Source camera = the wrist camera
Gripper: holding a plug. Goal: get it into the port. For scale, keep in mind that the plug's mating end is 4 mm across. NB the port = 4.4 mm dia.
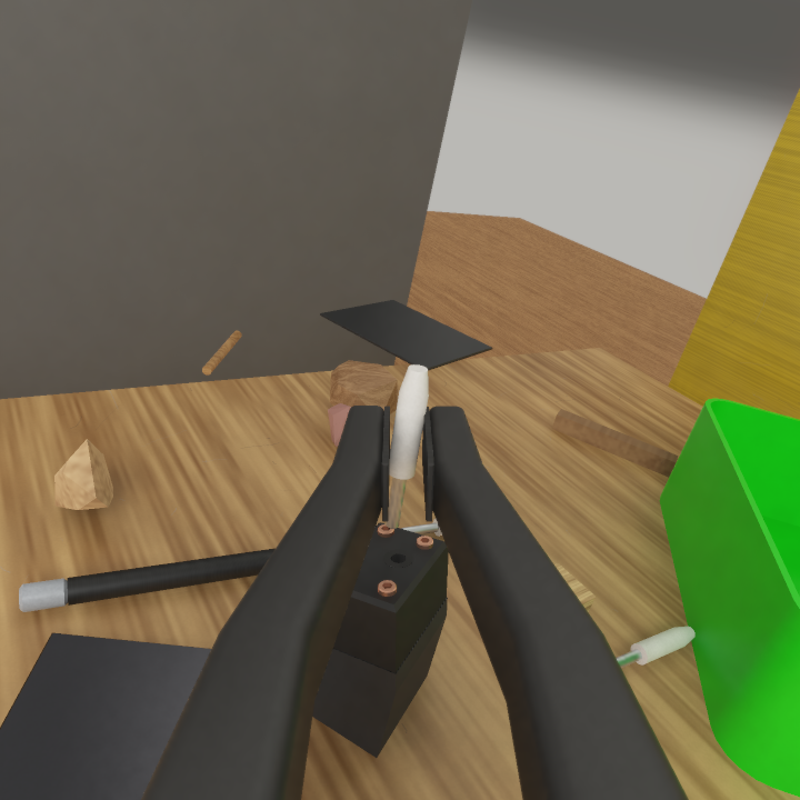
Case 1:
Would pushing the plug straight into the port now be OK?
No. Tilt the plug's back end 8° to the left and 2° away from the viewer, pivoting on its tip. Move the plug 2.0 mm to the right and 2.1 mm toward the viewer. Then push it straight in.
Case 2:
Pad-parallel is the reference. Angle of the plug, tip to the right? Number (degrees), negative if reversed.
-8
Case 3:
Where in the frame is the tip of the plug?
x=391, y=526
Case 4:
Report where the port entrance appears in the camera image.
x=398, y=558
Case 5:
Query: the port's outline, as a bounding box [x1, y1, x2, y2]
[390, 553, 406, 563]
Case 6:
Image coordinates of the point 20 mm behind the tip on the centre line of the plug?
x=401, y=465
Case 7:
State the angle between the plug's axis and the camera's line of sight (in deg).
55
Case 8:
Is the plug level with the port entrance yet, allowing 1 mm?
No
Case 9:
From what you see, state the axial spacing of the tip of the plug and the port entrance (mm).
9.5
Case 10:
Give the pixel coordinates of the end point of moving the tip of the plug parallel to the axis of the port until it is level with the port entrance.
x=391, y=554
